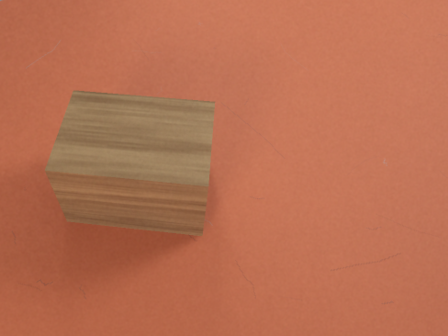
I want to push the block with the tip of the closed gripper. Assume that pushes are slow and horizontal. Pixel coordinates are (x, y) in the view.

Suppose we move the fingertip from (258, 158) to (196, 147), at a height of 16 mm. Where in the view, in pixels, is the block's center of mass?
(138, 163)

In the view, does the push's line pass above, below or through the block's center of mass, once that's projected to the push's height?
Above it

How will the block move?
It slides, and turns counterclockwise by about 20° (seen from above).
